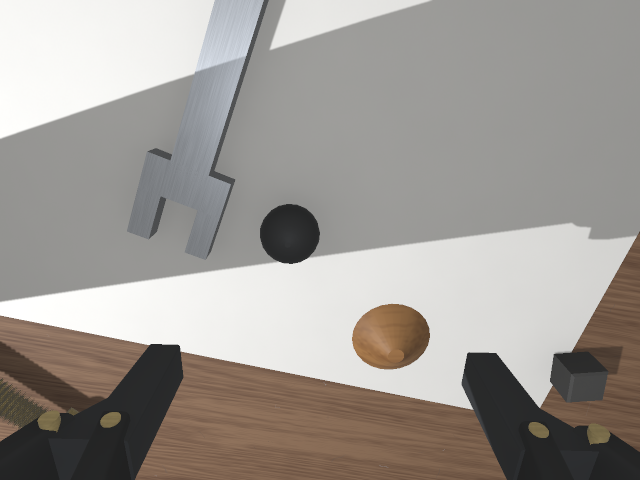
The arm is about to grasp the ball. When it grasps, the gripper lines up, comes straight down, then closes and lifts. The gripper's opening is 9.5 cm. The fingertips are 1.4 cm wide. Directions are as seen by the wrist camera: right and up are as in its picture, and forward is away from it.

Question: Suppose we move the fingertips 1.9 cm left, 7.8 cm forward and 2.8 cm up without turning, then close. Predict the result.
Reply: It slips out as the fingers close.

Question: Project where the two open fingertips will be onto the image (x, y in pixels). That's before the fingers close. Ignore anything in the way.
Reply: (197, 263) and (376, 268)

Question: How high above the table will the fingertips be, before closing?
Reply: 1.7 cm

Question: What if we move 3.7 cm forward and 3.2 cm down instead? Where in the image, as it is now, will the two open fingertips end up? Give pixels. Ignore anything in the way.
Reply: (211, 409) and (432, 414)

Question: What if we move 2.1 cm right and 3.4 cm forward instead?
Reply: (258, 337) and (483, 343)

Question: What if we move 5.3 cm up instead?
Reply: (181, 203) and (464, 212)

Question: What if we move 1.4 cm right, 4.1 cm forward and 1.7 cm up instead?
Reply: (245, 294) and (462, 299)
